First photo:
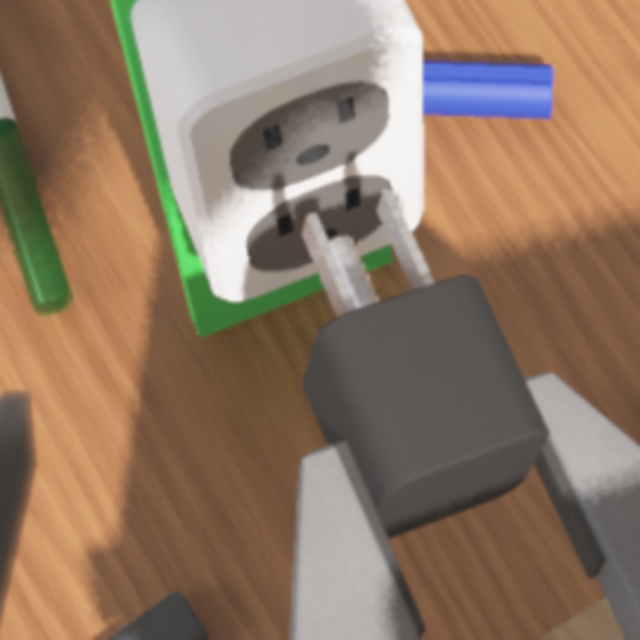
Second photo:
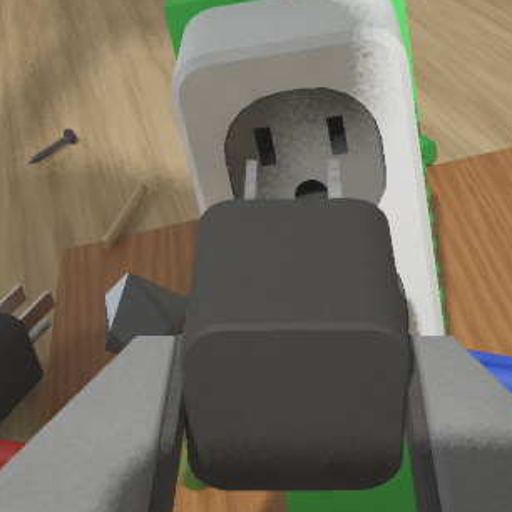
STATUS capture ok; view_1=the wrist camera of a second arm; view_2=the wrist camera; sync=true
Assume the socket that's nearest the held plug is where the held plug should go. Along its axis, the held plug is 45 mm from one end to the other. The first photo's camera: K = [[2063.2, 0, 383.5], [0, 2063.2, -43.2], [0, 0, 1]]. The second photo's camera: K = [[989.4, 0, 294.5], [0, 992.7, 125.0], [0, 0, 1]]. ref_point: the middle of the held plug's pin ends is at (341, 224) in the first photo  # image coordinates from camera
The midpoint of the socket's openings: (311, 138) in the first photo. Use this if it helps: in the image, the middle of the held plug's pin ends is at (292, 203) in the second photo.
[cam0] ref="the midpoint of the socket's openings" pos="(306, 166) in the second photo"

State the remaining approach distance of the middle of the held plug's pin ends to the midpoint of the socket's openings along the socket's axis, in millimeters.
17.8 mm
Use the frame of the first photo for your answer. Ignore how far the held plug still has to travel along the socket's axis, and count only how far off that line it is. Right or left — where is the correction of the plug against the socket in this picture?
Right
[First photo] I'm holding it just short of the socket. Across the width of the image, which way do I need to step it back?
To the right.
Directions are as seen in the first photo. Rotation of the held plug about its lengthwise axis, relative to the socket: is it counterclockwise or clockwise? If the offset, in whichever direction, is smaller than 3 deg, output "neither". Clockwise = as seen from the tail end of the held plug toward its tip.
Clockwise
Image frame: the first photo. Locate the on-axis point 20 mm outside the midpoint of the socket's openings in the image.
(358, 242)
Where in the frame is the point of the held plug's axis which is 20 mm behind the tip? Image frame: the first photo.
(391, 337)
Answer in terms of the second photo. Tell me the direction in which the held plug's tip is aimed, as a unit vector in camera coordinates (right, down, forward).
[-0.01, -0.49, 0.87]
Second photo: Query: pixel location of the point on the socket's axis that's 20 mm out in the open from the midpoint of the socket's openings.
(308, 229)
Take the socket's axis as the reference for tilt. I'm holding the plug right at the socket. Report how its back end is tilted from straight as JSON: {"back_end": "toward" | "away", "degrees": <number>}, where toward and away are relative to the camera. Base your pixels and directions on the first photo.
{"back_end": "away", "degrees": 2}
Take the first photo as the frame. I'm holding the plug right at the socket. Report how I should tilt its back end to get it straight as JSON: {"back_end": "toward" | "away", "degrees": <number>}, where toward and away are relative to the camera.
{"back_end": "toward", "degrees": 2}
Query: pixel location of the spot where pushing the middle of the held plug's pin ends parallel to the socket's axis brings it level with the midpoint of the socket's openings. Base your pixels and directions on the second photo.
(292, 148)
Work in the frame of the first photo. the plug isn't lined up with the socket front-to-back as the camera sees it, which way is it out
forward, toward the camera
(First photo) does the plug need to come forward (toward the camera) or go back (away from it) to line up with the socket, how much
back, 4.1 mm
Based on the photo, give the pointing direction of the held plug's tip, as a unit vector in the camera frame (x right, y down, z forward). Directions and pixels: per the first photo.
[-0.39, -0.79, 0.47]
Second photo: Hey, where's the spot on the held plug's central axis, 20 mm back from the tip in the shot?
(293, 281)
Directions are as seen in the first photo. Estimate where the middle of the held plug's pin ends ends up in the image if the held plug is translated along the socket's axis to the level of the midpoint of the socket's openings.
(299, 131)
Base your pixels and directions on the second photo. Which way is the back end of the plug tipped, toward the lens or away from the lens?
Away from the lens
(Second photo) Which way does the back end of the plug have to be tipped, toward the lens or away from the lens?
Toward the lens
